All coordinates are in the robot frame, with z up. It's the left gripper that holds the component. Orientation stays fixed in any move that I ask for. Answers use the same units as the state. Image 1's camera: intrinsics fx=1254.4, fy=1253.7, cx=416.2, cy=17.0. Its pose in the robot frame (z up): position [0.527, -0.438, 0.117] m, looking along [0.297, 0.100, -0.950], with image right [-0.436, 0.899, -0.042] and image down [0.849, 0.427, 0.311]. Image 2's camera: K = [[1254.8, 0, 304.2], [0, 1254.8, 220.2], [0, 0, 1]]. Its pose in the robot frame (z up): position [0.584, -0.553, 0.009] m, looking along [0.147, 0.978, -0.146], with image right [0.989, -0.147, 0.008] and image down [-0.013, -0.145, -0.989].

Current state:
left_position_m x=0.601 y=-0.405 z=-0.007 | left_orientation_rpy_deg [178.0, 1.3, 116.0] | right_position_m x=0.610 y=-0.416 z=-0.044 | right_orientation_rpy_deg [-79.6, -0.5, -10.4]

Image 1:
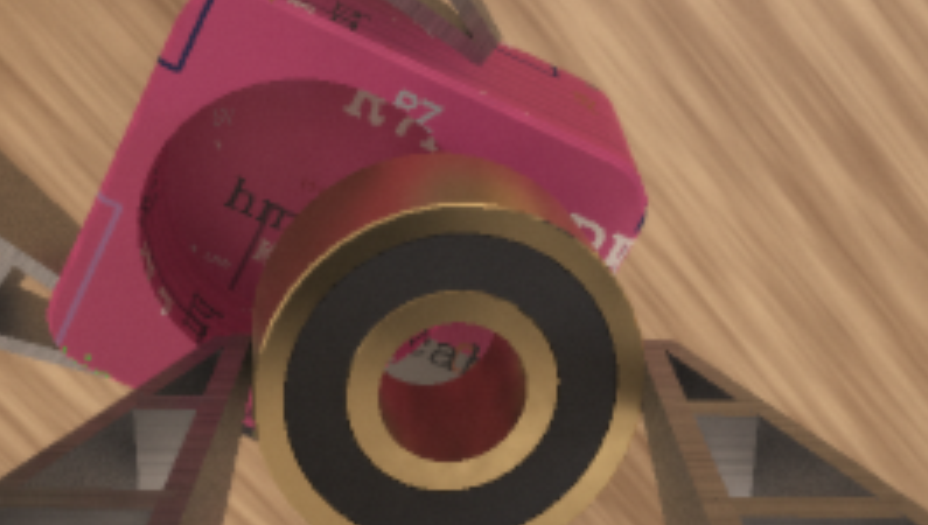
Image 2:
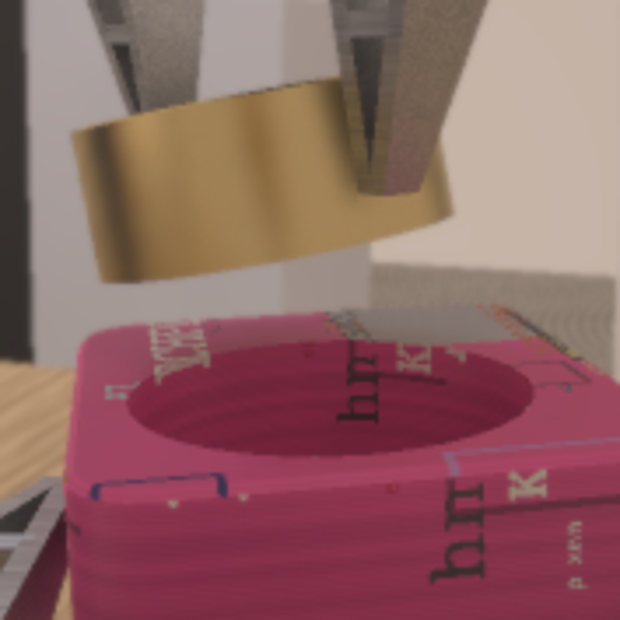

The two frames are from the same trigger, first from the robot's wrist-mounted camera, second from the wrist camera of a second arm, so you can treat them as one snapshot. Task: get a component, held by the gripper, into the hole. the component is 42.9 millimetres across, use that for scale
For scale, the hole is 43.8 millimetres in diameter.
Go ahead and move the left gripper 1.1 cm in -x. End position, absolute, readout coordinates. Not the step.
x=0.590 y=-0.405 z=-0.007
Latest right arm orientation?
[-79.6, -0.5, -10.4]
